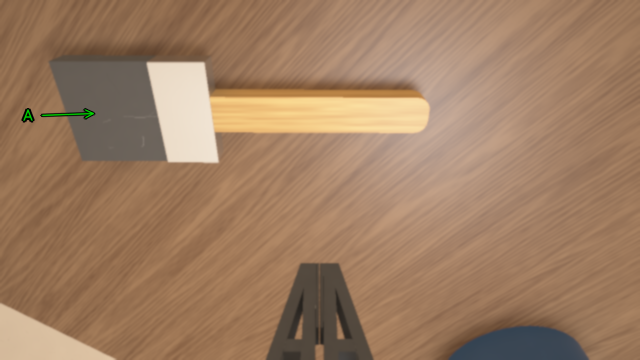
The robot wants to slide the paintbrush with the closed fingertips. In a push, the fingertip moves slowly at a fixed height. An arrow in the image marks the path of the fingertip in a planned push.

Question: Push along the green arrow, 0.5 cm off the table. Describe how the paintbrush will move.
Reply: It slides along with almost no turn.
